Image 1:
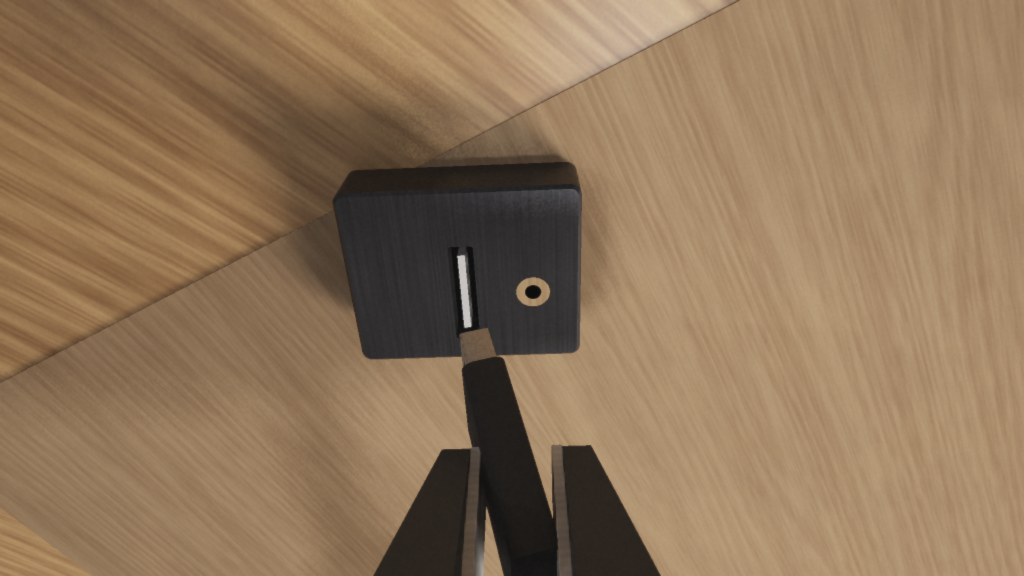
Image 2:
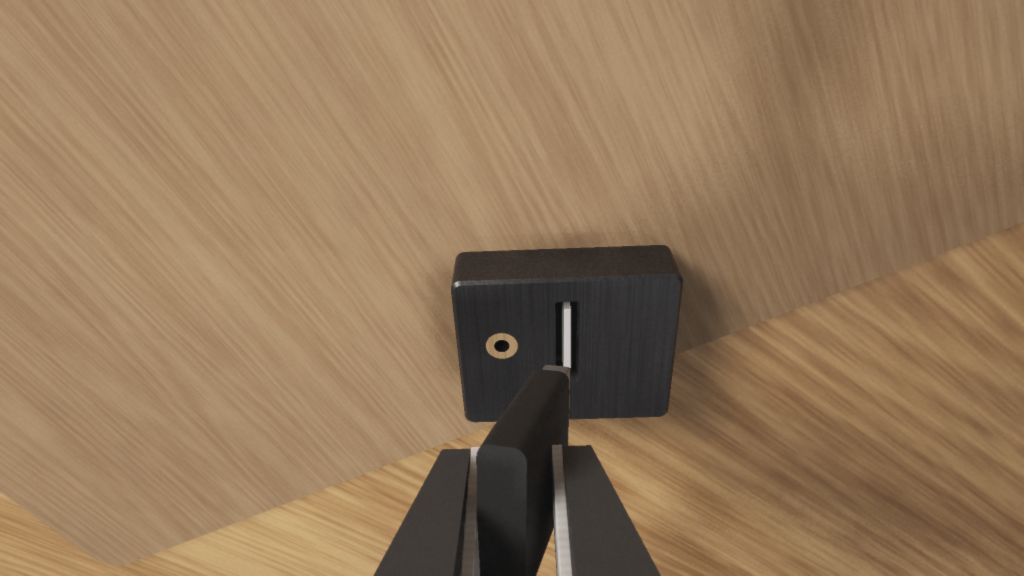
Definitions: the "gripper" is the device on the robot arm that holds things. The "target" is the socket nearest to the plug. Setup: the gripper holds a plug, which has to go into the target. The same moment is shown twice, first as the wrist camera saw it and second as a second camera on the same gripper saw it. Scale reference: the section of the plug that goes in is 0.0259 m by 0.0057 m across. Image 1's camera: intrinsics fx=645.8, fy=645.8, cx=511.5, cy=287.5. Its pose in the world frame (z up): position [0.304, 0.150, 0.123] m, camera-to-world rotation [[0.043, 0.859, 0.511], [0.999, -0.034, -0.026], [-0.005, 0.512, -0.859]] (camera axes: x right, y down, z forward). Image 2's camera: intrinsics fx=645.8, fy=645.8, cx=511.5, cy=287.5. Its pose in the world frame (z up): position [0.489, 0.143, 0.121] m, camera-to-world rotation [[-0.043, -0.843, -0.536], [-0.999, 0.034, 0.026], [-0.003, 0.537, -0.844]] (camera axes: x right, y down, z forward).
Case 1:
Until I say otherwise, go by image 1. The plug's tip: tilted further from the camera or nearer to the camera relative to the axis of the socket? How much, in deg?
18 degrees nearer

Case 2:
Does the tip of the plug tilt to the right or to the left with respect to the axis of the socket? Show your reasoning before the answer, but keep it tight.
Tip at (476, 365)
30 mm back along its center line: (513, 502)
If it were straight, that would be at (466, 474)
The difference has a component of 51.6 px to the right
At about 5.7 px/mm, that's 51.6 / 5.7 = 9.1 mm
Its rear end leans asin(9.1 / 30) = 18° that way, so its tip points to the left
Answer: left

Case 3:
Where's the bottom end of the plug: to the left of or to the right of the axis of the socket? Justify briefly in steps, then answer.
Tip at (476, 365), socket at (464, 294)
Gap along the axis ≈ 28.3 mm
Pushed straight in, it lands at (482, 295)
Its miss has a component of 17.8 px to the right
Scale that way ≈ 4.06 px/mm
Offset = 17.8 / 4.06 = 4.4 mm
Answer: right

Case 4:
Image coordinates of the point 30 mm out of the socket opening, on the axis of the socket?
(454, 369)

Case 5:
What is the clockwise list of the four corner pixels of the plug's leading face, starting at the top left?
(459, 332), (487, 326), (490, 393), (466, 399)

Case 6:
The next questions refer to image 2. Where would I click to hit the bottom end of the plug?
(556, 421)

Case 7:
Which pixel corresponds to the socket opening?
(567, 343)

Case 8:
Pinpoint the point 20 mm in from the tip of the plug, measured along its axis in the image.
(535, 462)

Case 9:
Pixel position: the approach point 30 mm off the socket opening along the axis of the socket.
(576, 427)

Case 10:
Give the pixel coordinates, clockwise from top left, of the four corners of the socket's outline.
(555, 302), (579, 301), (578, 382), (555, 383)

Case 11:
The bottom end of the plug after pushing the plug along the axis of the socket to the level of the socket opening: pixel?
(550, 343)

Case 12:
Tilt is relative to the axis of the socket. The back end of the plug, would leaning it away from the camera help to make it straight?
Yes

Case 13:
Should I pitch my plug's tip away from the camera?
No.
